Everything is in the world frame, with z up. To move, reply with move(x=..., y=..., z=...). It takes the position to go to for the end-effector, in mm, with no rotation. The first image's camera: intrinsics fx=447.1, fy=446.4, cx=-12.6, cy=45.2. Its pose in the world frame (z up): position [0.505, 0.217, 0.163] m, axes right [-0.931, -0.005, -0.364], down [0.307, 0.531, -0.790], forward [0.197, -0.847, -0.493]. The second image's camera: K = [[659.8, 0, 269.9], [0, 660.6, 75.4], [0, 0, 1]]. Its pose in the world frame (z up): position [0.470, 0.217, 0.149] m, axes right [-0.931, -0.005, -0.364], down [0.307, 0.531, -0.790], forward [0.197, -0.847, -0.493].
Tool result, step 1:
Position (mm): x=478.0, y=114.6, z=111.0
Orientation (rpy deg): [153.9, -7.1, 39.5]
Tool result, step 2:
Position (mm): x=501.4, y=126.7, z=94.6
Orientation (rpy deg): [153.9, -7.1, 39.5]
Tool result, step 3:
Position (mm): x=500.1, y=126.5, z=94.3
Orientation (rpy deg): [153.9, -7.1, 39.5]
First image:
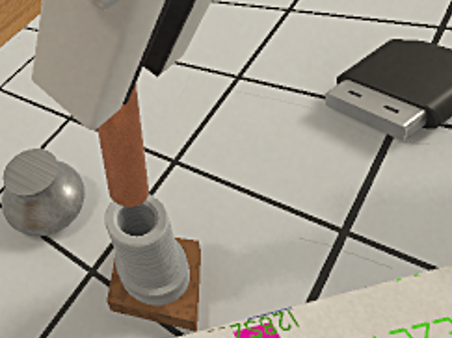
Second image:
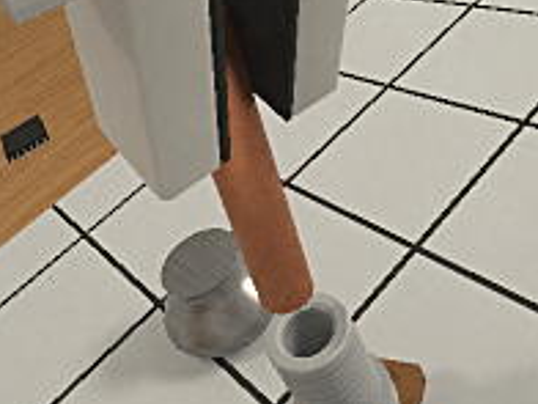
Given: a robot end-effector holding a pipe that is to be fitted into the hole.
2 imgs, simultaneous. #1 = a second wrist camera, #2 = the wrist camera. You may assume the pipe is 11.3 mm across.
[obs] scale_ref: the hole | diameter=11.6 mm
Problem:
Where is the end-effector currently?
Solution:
x=500.1, y=126.5, z=94.3
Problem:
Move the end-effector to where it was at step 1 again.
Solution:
move(x=478.0, y=114.6, z=111.0)
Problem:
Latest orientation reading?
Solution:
[153.9, -7.1, 39.5]
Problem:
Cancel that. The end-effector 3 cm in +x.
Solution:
move(x=530.1, y=126.5, z=94.3)
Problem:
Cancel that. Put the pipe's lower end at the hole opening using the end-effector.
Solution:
move(x=500.7, y=126.0, z=81.1)
